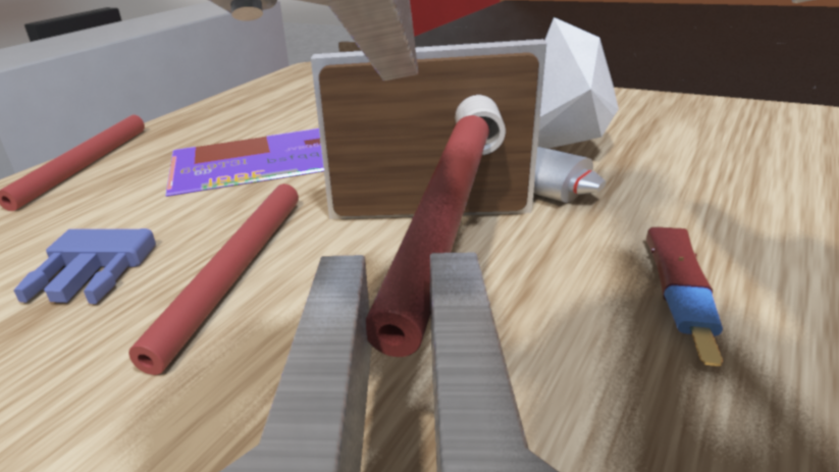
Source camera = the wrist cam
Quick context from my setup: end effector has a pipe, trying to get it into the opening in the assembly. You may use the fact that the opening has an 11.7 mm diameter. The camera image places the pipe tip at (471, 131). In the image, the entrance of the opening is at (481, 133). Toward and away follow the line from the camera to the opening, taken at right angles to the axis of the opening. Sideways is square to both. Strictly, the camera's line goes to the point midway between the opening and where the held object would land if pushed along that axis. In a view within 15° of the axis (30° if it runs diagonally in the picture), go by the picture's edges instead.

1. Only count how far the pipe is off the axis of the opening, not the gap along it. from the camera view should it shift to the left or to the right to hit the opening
to the right
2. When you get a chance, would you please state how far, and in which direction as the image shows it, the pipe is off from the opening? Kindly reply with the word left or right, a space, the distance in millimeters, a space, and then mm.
left 3.0 mm
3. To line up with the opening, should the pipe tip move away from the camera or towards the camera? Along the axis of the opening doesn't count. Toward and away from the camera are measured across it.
away
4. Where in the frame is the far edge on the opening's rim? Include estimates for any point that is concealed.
(486, 149)
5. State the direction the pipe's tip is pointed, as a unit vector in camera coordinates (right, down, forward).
[0.31, -0.52, 0.80]
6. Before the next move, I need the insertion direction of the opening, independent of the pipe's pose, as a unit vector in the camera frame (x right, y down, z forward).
[0.09, -0.52, 0.85]
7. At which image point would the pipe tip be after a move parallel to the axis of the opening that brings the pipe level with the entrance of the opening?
(470, 129)
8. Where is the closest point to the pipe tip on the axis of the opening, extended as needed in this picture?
(482, 135)
